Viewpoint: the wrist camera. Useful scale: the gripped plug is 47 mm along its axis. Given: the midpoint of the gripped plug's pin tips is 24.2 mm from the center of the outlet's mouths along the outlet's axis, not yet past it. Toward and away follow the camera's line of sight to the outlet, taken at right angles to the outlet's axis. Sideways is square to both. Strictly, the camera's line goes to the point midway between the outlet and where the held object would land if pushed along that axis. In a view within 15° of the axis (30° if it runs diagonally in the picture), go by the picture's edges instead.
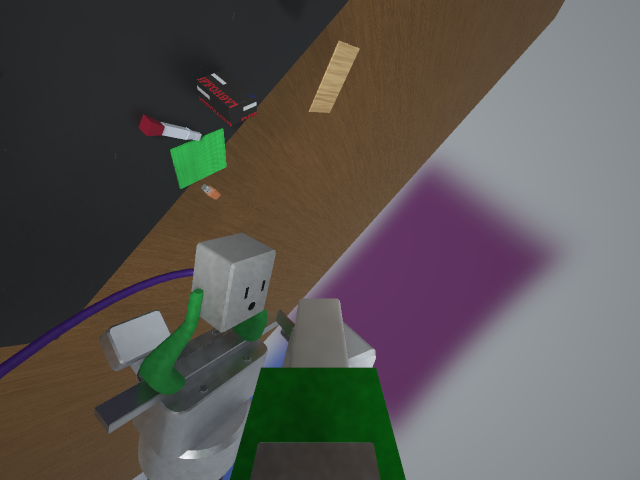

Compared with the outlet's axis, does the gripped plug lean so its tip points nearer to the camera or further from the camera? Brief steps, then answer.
Tip at [286, 320]
10 mm back along its center line: [297, 332]
If it were straight, that would be at [301, 330]
The difference has a component of 1.8 px nearer to the camera
At about 0.73 px/mm, that's 1.8 / 0.73 = 2.5 mm
Its back end leans asin(2.5 / 10) = 14° that way, so its tip points further from the camera
Answer: Further

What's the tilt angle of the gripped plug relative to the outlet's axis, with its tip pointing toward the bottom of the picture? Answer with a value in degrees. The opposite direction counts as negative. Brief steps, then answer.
Tip at [286, 320]
10 mm back along its center line: [297, 332]
If it were straight, that would be at [301, 330]
The difference has a component of 4.0 px toward the bottom of the picture
At about 2.13 px/mm, that's 4.0 / 2.13 = 1.9 mm
Its back end leans asin(1.9 / 10) = 11° that way, so its tip points toward the top of the picture
Answer: -11

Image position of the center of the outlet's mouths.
[253, 297]

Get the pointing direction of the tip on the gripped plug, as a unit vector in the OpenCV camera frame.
[-0.61, -0.41, 0.67]

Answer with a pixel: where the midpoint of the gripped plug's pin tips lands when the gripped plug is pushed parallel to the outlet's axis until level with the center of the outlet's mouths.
[251, 298]

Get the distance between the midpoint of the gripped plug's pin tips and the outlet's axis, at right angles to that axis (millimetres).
1.4
